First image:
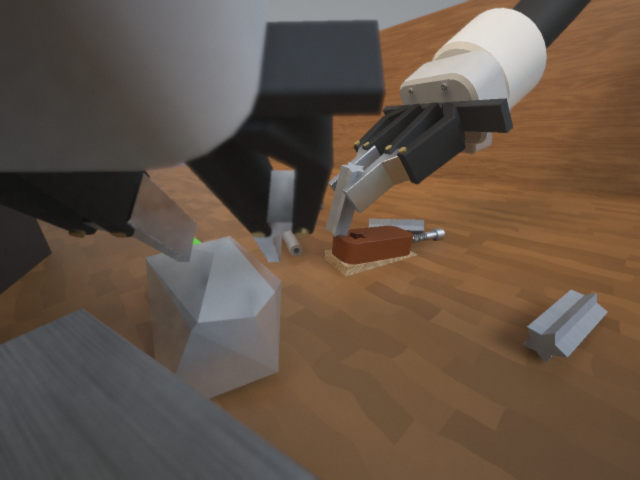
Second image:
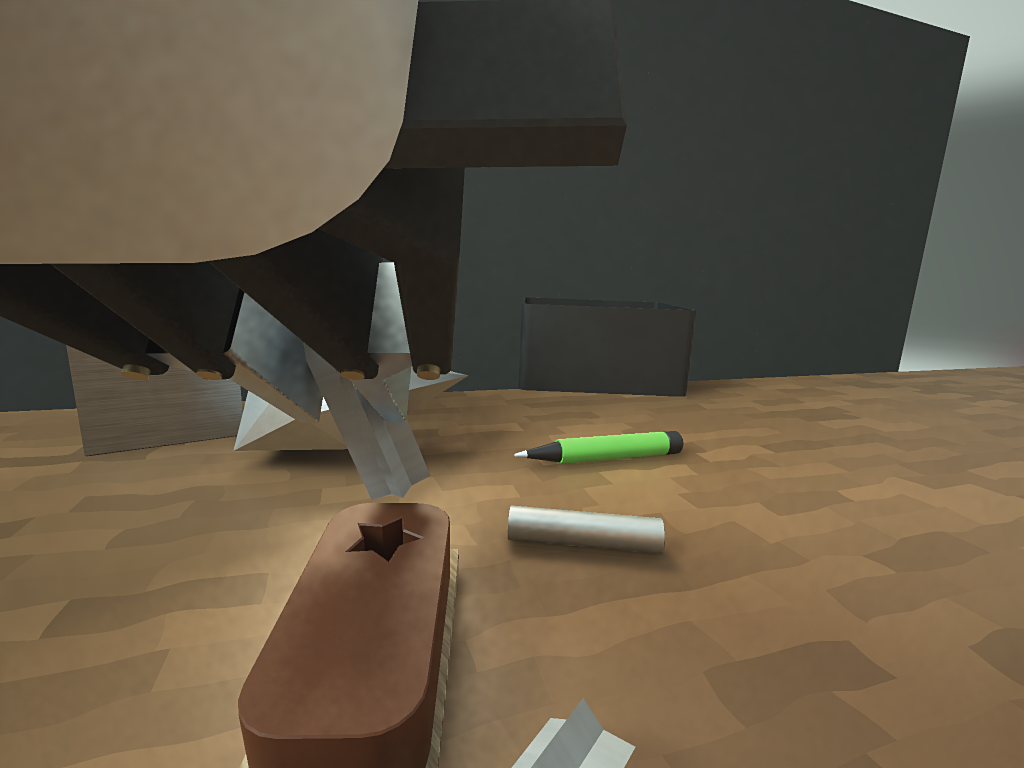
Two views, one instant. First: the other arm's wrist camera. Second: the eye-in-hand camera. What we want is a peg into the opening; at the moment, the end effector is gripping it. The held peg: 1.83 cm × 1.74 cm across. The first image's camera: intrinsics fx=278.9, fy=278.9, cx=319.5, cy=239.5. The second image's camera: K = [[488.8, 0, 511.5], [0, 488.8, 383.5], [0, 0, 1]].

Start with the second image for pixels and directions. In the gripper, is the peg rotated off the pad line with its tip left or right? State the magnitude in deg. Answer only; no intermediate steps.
16° right

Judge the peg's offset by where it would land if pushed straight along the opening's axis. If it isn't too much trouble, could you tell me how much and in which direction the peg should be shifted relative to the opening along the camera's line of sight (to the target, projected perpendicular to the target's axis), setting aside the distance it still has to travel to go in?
17.6 mm toward the camera

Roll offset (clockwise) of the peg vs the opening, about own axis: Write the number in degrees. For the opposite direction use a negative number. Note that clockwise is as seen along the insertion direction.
+4

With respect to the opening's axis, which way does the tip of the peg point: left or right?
Right

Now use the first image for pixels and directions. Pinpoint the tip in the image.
(336, 230)

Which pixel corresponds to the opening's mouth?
(356, 235)

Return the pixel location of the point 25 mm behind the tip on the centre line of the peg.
(344, 204)

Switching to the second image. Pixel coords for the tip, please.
(400, 483)

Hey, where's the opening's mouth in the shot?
(384, 537)

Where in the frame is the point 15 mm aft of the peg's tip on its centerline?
(382, 440)

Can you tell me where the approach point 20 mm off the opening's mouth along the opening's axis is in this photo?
(380, 471)

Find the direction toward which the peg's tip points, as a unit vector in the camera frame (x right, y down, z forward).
[0.29, 0.90, 0.33]

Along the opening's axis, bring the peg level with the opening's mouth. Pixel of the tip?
(401, 499)

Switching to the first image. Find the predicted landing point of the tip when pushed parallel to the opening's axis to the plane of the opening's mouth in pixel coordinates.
(336, 237)

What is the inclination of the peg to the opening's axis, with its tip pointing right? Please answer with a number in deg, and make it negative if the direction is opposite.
-10

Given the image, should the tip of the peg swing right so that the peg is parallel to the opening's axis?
Yes
